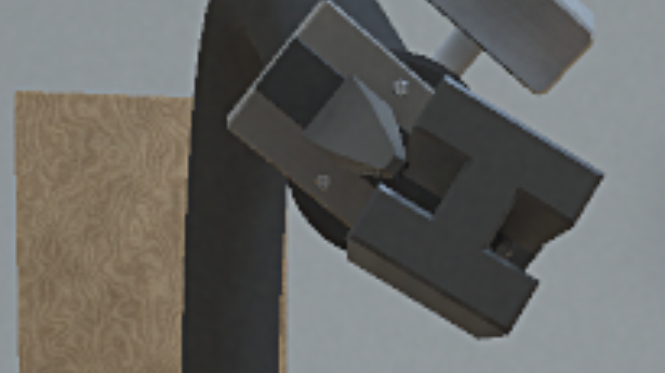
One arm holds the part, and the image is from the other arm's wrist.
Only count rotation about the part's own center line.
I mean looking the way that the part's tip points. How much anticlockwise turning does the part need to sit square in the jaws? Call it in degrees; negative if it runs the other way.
7
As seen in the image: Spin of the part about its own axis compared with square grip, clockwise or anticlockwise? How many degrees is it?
7° anticlockwise
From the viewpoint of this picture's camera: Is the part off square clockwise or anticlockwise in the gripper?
anticlockwise
